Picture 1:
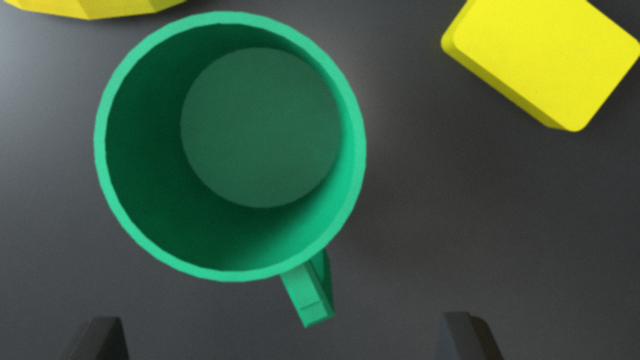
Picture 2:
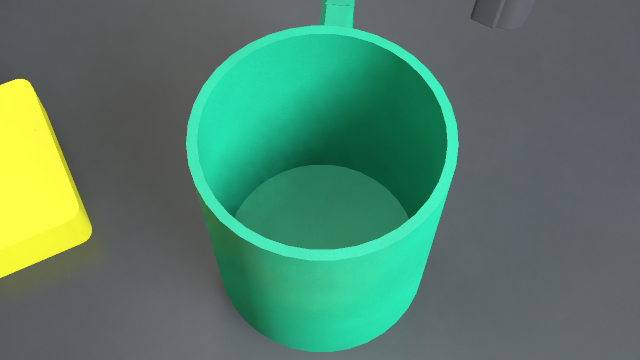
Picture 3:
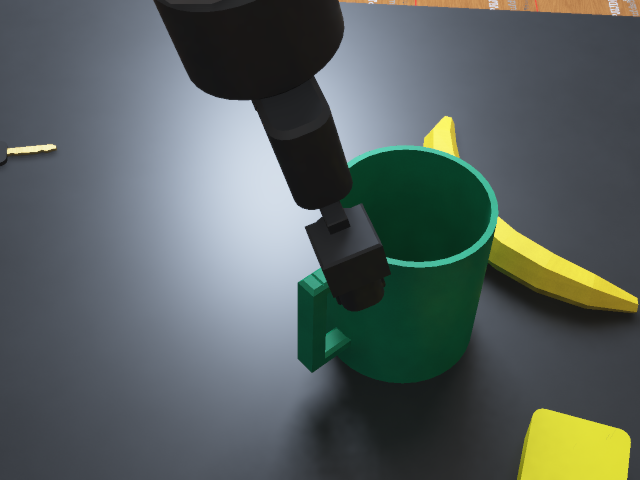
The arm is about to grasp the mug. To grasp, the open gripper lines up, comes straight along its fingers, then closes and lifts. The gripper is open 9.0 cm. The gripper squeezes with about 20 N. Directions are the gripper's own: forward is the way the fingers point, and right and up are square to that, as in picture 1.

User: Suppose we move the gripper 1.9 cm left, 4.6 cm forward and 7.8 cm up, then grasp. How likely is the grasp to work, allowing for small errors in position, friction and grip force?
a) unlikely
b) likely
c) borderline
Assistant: c
